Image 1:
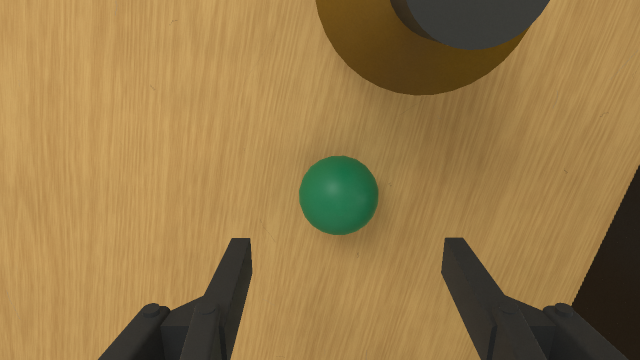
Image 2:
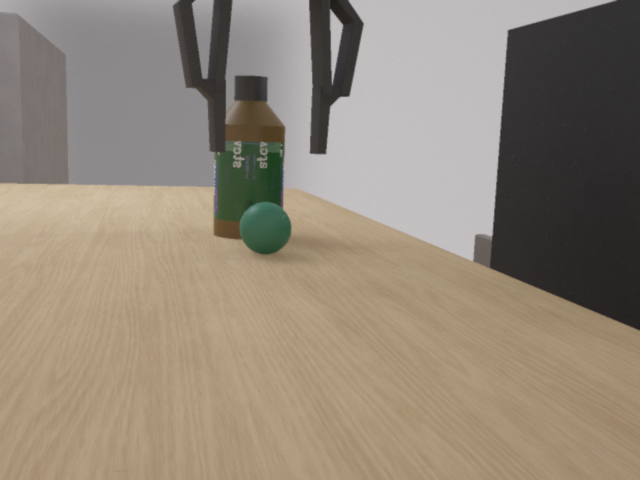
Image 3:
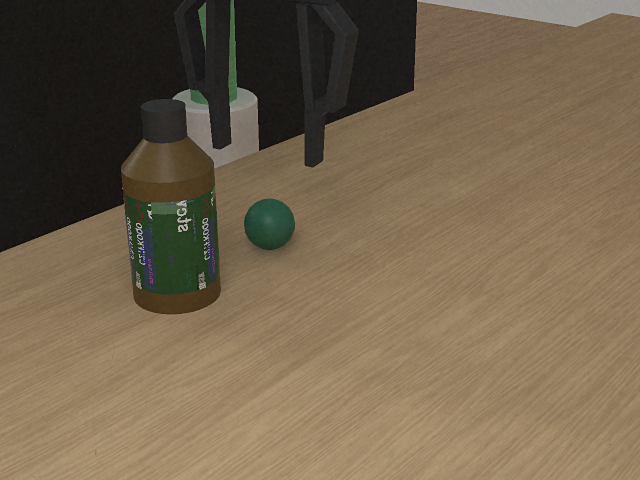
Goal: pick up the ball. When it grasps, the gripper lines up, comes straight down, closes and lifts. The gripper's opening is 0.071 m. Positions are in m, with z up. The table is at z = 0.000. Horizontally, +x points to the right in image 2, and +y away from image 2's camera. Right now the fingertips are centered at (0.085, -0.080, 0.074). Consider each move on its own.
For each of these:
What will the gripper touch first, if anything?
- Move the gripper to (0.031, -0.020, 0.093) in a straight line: The bottle
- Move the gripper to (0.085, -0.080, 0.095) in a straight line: Nothing
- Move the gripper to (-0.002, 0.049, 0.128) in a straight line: The bottle
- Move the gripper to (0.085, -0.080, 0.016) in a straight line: Nothing
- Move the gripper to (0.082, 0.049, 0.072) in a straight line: The bottle
